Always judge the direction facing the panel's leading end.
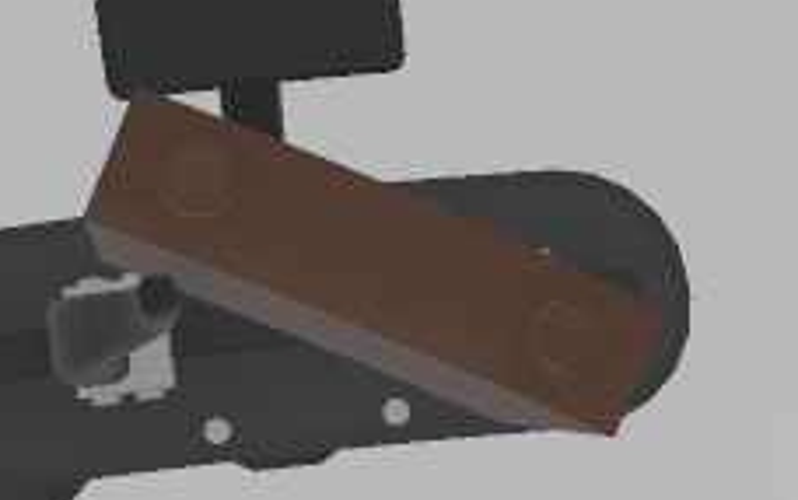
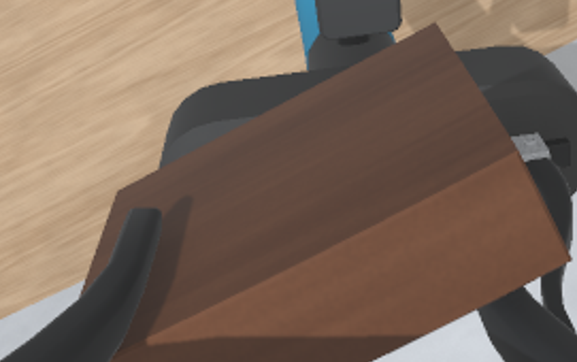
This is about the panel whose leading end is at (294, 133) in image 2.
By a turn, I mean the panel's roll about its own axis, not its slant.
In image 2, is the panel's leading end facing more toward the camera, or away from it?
away
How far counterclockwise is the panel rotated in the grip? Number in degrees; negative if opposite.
-29
